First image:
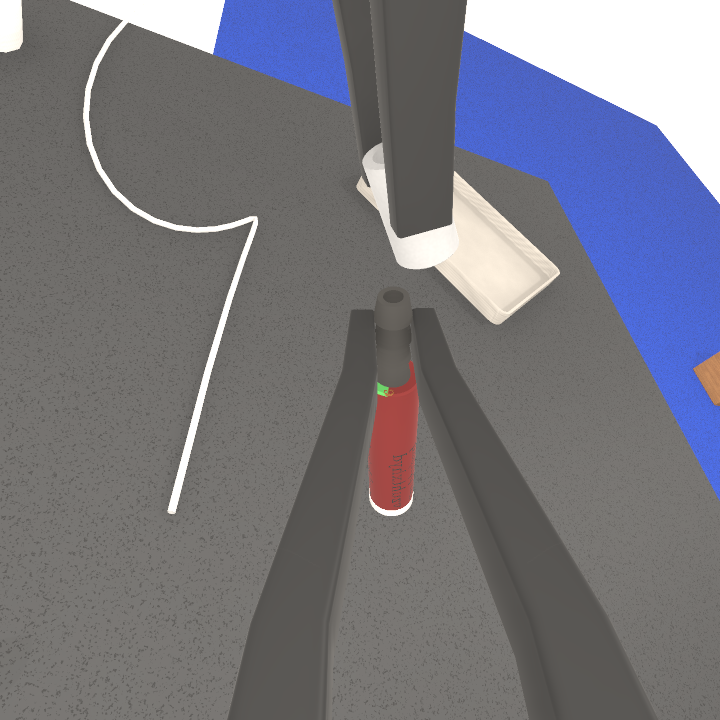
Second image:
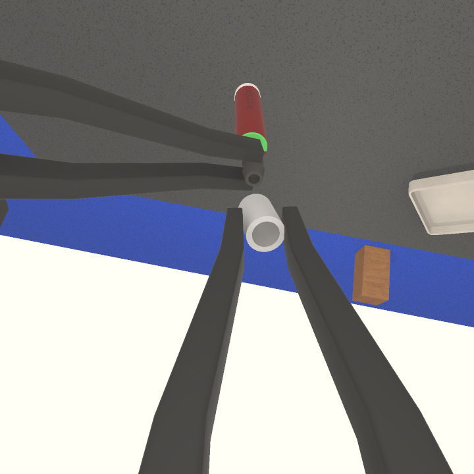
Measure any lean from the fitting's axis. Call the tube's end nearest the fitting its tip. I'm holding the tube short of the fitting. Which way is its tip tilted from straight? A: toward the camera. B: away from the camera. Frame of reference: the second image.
B

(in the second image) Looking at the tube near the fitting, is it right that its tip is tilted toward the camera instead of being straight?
No

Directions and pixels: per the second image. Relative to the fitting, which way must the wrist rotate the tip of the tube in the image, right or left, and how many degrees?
Right, 8 degrees

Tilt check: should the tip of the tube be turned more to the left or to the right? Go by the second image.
right

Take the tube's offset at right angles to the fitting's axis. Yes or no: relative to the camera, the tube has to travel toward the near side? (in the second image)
Yes

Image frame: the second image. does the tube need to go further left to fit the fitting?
no
